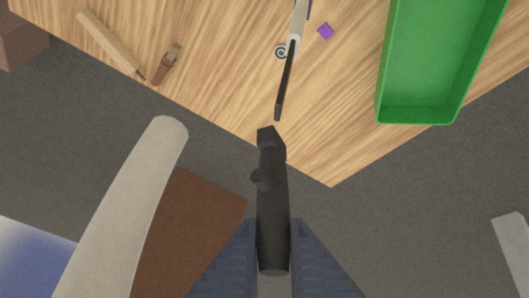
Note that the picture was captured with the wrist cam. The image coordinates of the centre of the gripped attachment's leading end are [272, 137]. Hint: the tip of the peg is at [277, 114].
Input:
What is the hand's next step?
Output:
Swing the gripped attachment's tail end 11° to the left, pivoting on its leading end. Roll it 24° clockwise, as seen from its tail end. Shift the gripped attachment 2.9 mm toward the viewer. Then guide it straight on.
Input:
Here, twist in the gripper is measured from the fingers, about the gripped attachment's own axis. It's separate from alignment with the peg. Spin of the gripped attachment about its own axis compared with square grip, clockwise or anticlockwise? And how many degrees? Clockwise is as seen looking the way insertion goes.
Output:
anticlockwise, 22°
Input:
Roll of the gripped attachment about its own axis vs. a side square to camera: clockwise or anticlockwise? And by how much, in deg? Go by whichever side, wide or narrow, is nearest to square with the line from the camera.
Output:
anticlockwise, 22°
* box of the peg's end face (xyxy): [275, 106, 279, 121]
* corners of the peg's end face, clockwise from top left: [275, 106], [279, 106], [278, 121], [275, 121]
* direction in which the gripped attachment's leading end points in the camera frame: [0.00, -0.82, 0.57]
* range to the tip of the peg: 14.9 cm
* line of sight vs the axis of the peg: 47°
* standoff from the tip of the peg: 14.0 mm
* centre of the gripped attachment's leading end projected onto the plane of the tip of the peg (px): [276, 117]
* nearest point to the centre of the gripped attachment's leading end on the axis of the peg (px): [272, 134]
